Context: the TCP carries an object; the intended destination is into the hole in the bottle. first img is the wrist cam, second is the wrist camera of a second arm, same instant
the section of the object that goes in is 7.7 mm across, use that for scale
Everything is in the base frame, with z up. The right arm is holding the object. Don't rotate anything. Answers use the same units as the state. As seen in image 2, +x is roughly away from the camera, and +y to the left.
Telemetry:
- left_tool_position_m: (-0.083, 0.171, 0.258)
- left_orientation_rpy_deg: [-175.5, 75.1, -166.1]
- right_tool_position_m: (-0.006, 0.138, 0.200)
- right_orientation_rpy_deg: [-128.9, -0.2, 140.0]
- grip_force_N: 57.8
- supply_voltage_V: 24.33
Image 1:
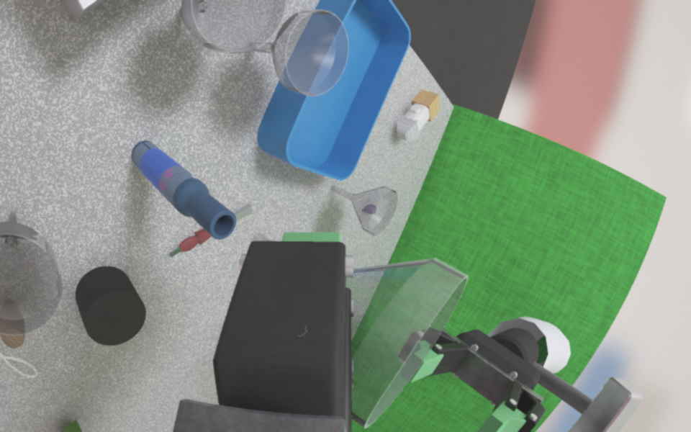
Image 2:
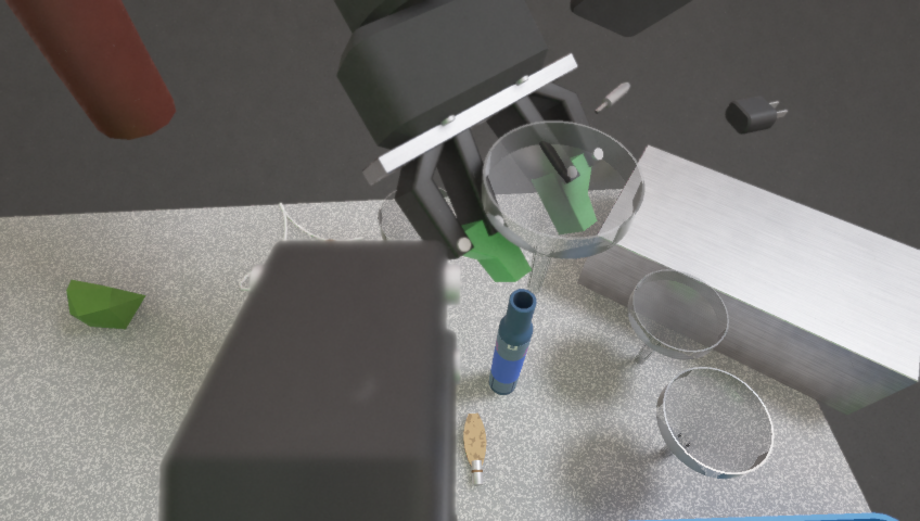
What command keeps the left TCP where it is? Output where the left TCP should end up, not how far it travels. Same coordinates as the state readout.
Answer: (-0.083, 0.171, 0.258)
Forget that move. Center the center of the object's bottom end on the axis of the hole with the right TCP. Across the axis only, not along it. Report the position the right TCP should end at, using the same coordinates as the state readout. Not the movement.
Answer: (-0.003, 0.141, 0.200)
